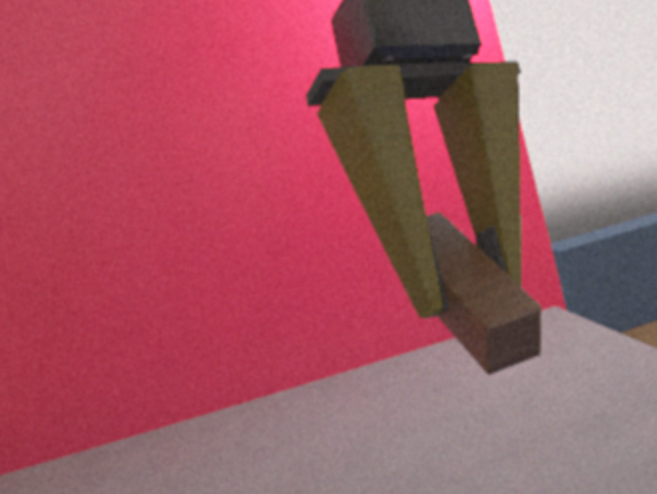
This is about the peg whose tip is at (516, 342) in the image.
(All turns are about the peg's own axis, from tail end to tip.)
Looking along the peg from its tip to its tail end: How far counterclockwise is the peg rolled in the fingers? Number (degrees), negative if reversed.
10

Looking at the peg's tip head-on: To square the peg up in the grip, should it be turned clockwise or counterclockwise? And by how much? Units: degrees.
Clockwise, 10°

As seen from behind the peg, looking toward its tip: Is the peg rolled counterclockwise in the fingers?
No

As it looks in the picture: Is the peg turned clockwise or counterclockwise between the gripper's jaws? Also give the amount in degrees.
Counterclockwise, 10°
